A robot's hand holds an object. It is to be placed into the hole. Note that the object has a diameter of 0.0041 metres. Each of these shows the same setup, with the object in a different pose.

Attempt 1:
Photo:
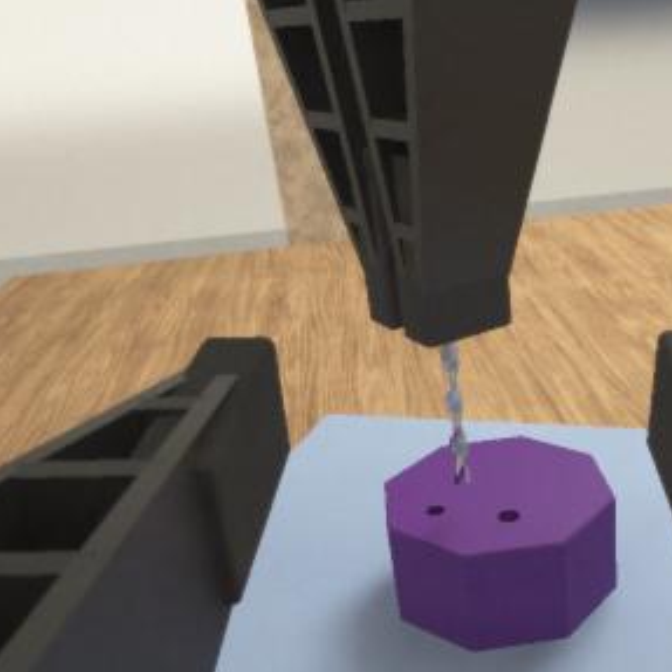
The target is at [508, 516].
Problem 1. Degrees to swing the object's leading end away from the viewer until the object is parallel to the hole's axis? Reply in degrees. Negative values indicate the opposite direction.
0

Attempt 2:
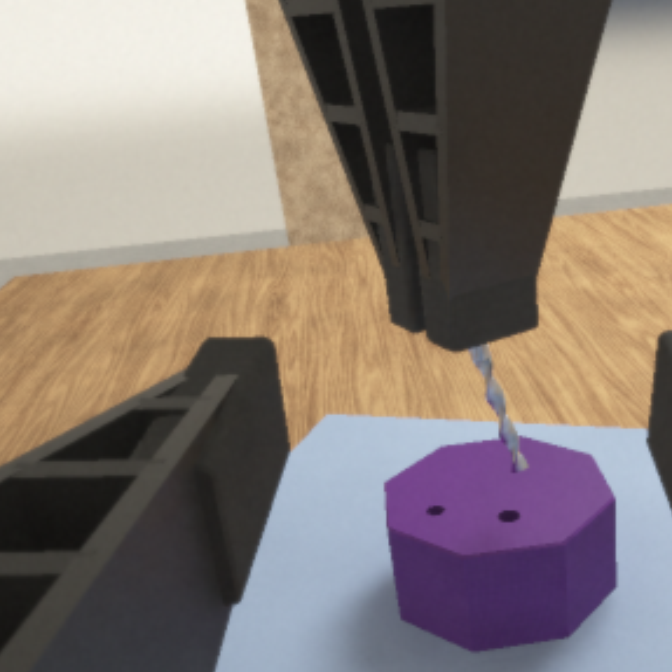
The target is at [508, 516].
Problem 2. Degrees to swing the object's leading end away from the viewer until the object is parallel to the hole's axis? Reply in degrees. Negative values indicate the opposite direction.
-9

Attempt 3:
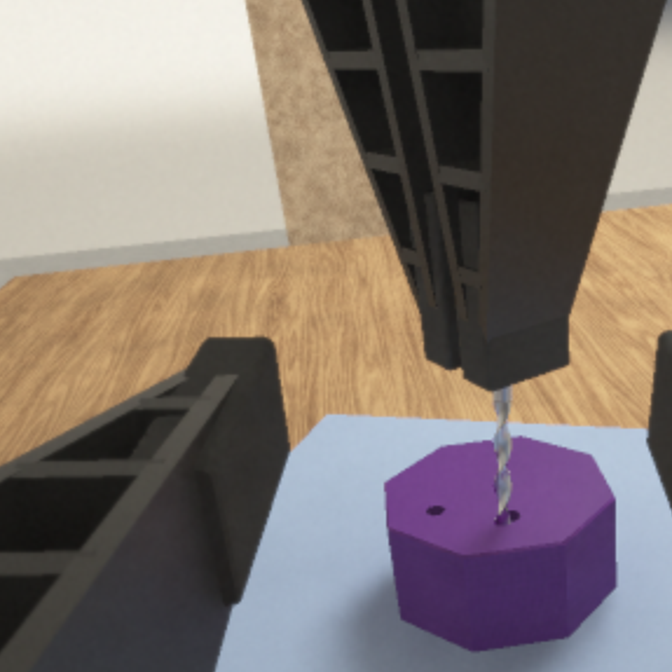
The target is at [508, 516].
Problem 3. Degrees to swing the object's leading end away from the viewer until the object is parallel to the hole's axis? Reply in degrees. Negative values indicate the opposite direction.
2

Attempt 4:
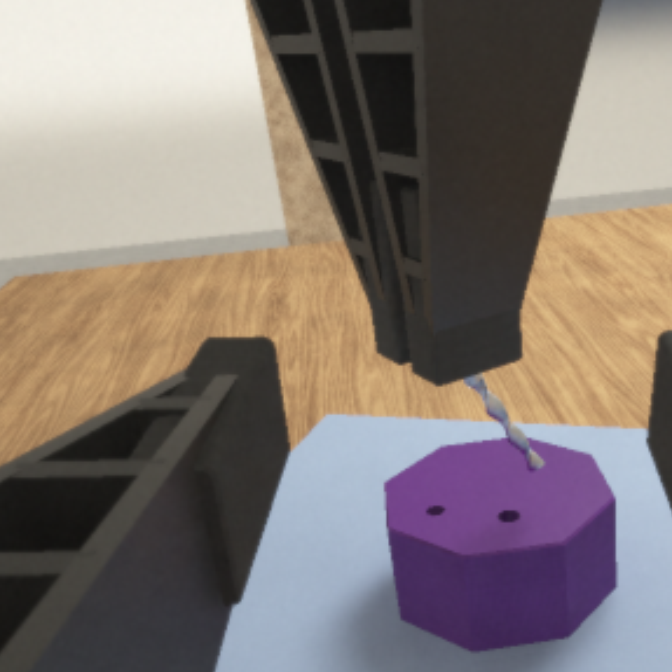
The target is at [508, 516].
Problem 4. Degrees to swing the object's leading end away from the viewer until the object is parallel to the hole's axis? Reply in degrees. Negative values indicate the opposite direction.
-18

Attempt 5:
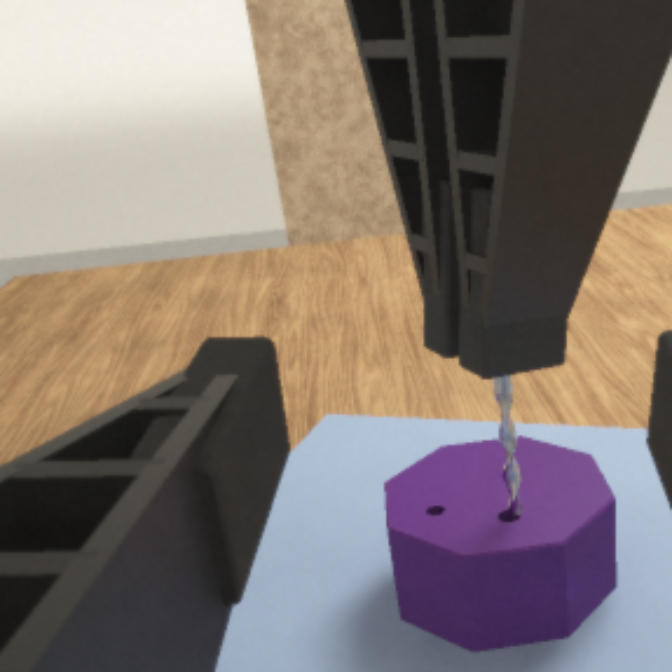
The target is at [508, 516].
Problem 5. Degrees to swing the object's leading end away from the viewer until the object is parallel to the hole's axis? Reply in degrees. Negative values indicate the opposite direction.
2
